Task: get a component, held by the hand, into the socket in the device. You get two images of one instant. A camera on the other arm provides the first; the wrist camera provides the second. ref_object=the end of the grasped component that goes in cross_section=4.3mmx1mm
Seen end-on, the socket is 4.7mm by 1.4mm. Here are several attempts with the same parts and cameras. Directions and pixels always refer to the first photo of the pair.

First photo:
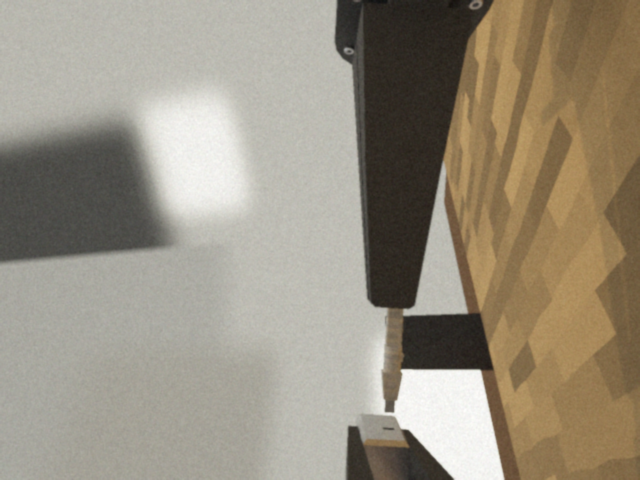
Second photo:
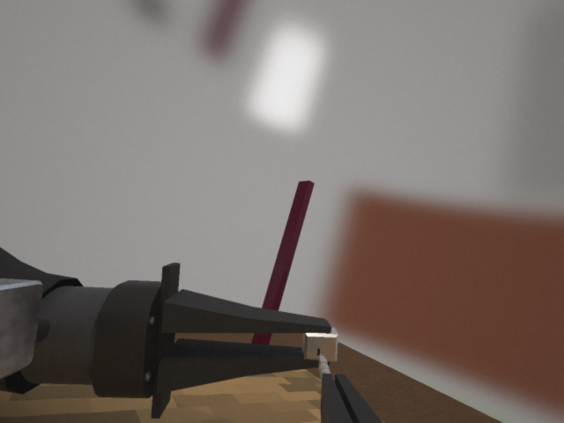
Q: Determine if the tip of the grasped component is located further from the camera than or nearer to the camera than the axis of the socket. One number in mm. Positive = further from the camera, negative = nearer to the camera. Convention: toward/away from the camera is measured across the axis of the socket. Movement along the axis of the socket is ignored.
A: 0.0
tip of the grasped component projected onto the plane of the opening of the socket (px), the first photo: [388, 428]

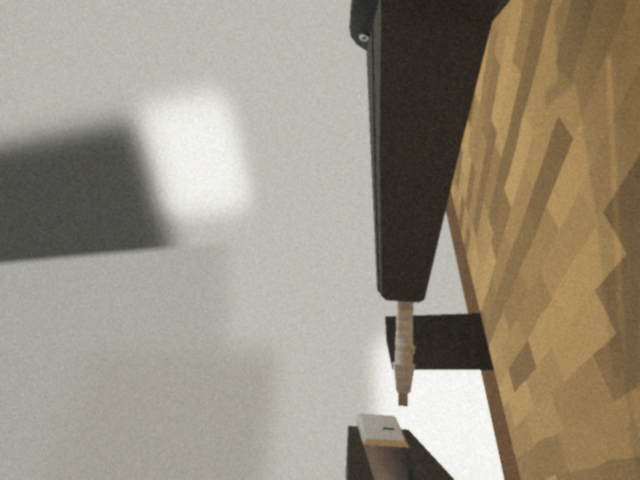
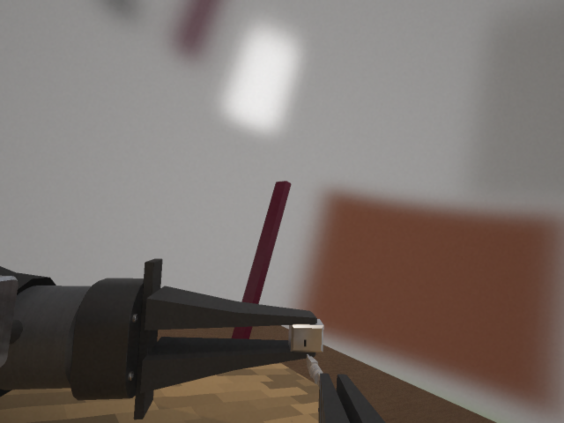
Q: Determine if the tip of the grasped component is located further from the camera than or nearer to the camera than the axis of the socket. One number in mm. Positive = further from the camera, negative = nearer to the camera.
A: 1.4
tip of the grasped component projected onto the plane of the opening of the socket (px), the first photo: [401, 429]
